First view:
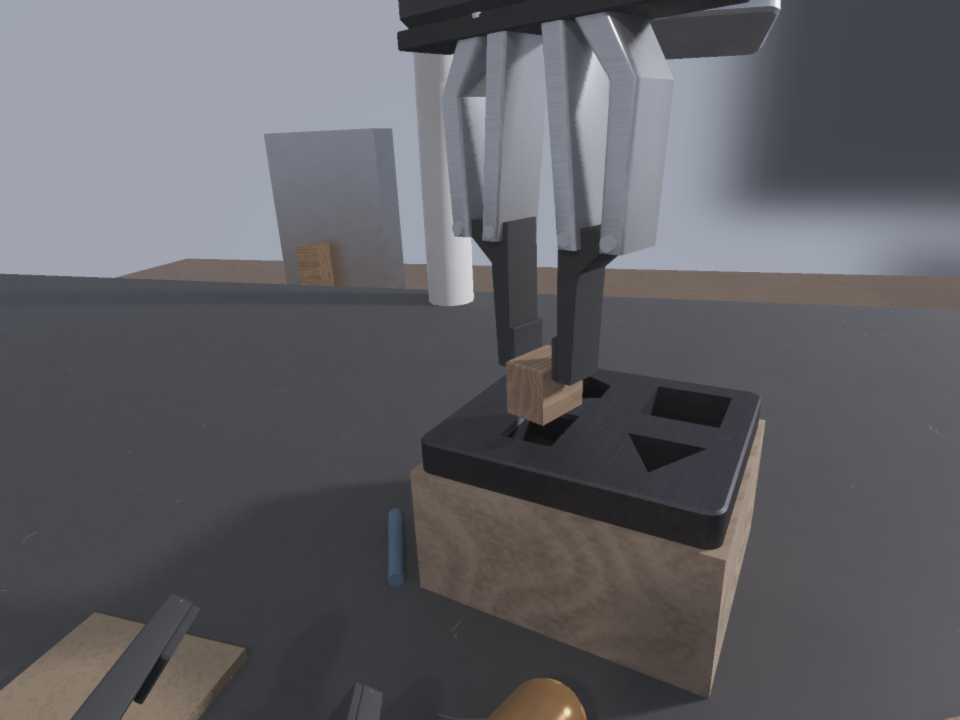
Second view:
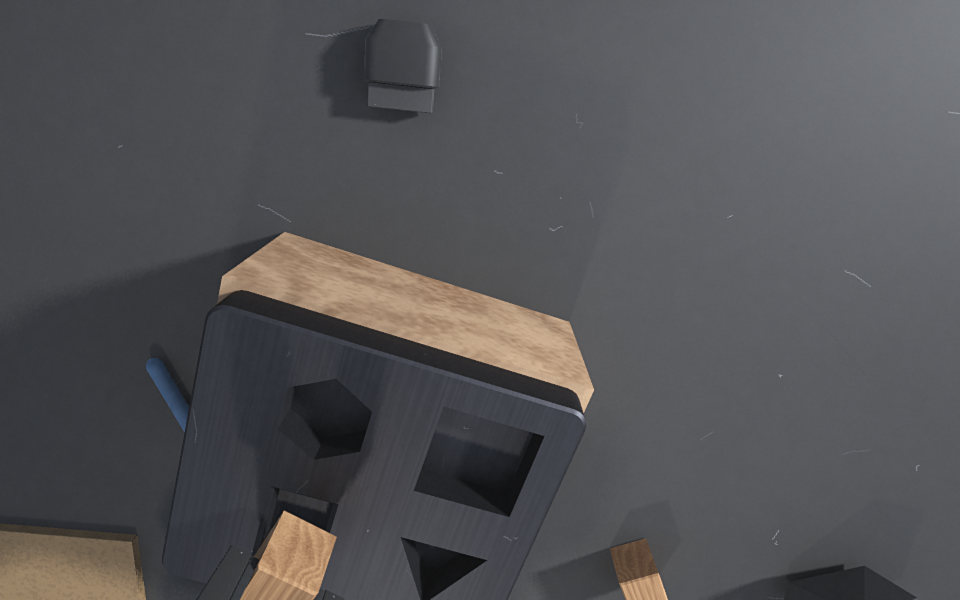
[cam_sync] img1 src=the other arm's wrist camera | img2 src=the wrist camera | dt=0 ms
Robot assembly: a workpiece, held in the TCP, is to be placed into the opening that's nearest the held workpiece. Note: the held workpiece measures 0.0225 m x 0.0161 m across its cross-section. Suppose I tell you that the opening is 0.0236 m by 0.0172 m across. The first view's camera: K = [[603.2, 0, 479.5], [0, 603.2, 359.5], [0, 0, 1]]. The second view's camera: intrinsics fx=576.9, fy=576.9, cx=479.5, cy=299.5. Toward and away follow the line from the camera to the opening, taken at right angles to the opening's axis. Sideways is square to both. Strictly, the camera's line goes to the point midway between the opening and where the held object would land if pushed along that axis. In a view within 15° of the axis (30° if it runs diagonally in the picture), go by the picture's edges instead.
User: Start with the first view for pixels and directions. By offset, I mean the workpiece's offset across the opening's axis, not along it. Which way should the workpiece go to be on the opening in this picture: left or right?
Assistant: left
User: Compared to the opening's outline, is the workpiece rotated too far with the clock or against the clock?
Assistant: with
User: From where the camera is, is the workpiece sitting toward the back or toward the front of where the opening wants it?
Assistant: front
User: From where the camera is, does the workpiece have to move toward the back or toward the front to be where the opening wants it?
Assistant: back
